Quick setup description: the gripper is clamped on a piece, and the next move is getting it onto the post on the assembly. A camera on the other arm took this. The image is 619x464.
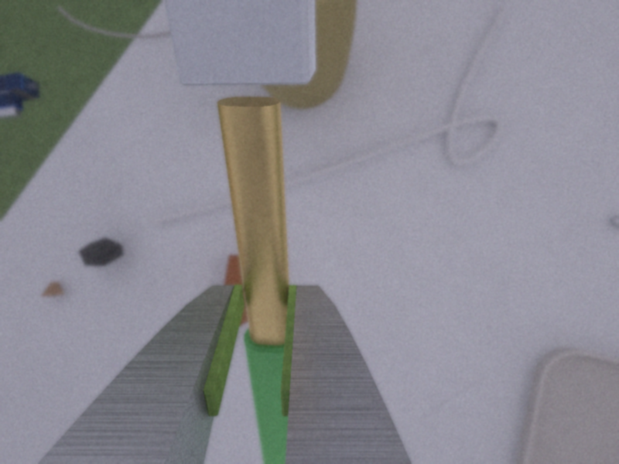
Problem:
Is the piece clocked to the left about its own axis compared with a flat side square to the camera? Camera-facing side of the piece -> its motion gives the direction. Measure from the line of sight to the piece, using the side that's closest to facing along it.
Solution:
yes
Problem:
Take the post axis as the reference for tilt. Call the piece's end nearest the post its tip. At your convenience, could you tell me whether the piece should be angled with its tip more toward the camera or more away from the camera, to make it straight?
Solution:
Away
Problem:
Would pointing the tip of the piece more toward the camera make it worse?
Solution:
Yes
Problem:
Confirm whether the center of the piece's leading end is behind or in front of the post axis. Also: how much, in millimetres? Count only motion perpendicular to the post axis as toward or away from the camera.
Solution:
behind, 3.2 mm
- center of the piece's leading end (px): [254, 77]
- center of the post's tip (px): [248, 101]
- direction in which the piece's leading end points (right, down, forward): [0.02, 0.86, 0.51]
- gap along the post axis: 2.3 mm
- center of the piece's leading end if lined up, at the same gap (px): [247, 82]
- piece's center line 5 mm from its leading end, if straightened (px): [250, 36]
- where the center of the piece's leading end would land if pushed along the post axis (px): [255, 95]
